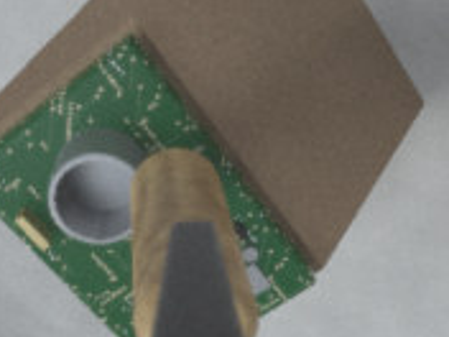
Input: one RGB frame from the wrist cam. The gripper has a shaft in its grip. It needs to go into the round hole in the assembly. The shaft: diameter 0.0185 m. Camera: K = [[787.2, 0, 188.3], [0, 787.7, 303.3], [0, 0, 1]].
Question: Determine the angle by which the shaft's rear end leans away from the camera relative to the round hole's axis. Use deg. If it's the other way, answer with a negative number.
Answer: -3
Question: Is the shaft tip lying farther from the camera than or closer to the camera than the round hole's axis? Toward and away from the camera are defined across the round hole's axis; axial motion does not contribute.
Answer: Closer
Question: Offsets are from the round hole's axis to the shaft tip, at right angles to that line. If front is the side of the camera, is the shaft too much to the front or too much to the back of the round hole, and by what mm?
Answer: Too much to the front, 7 mm.
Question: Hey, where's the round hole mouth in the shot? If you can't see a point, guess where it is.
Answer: [97, 201]
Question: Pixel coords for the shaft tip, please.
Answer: [175, 188]
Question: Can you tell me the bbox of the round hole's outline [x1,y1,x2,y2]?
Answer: [54, 160, 141, 239]
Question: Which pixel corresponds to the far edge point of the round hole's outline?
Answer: [96, 239]
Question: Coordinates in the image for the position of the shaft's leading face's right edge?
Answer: [209, 190]
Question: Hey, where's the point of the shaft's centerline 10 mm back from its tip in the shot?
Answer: [178, 207]
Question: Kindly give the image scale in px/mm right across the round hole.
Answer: 4.7
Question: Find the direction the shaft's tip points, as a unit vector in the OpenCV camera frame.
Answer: [-0.08, -0.50, 0.86]
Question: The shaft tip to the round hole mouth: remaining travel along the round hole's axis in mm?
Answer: 5 mm
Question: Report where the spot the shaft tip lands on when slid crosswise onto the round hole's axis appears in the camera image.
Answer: [96, 212]
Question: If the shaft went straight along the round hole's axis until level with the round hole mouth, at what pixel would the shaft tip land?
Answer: [174, 177]
